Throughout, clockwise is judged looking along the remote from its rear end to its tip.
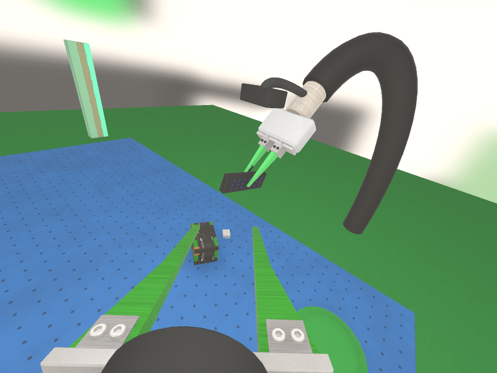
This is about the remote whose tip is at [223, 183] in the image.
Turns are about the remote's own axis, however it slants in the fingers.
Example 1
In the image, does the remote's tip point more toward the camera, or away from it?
Toward

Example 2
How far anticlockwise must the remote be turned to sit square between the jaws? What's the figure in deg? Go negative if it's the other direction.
-4
